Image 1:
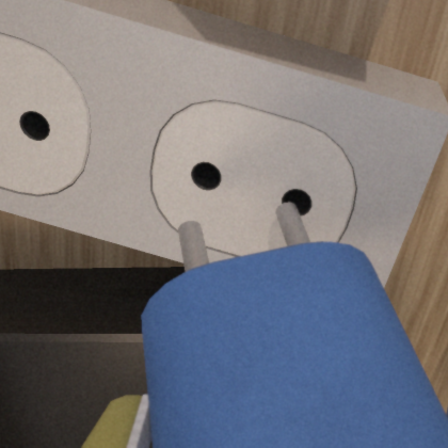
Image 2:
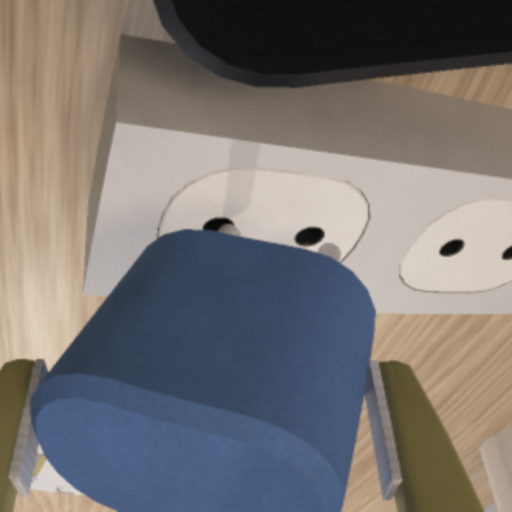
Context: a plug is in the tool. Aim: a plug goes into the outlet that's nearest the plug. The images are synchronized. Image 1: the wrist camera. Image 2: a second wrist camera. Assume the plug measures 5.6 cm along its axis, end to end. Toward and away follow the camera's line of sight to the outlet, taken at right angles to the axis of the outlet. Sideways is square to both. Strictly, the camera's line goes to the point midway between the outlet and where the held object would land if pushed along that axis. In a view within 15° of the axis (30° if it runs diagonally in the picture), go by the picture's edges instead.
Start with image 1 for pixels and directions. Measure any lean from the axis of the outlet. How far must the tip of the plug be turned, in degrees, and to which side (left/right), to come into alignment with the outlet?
29 degrees, right

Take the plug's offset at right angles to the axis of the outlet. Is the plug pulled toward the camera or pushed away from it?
pushed

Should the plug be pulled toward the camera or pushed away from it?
pulled

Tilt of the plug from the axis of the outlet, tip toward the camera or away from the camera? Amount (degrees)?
Toward, 7°

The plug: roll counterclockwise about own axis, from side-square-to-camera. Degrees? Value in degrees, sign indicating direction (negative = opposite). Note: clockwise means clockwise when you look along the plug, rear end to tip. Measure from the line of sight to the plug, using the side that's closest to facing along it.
-8

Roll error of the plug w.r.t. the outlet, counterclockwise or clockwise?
Counterclockwise

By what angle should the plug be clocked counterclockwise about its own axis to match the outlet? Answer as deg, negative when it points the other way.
-15

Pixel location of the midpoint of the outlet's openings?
(251, 189)

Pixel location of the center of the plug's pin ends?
(238, 217)

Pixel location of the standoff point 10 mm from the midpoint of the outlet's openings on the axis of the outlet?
(240, 212)

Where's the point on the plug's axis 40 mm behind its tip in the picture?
(294, 410)

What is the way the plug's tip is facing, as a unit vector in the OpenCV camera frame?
[-0.30, -0.66, 0.69]

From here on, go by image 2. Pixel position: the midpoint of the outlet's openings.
(265, 232)

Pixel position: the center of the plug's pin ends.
(279, 242)

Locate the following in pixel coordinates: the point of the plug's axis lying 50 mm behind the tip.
(188, 444)

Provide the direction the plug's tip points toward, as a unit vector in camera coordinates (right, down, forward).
[0.30, -0.36, 0.88]

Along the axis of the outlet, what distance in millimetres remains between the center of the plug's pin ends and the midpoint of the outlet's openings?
5.6 mm

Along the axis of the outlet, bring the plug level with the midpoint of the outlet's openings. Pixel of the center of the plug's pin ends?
(274, 220)

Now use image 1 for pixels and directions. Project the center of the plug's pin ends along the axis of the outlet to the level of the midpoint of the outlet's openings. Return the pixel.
(244, 204)
